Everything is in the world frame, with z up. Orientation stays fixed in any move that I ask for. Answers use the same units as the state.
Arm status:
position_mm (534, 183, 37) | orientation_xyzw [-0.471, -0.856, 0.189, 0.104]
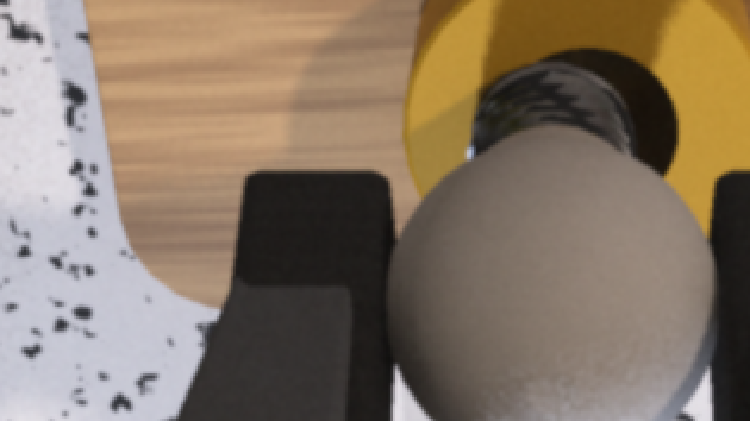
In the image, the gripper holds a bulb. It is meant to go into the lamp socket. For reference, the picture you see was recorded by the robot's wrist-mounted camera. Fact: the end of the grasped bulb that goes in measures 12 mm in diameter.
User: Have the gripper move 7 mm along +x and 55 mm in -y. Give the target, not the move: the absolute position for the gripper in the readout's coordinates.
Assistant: (541, 128, 37)
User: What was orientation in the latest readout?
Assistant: [-0.471, -0.856, 0.189, 0.104]
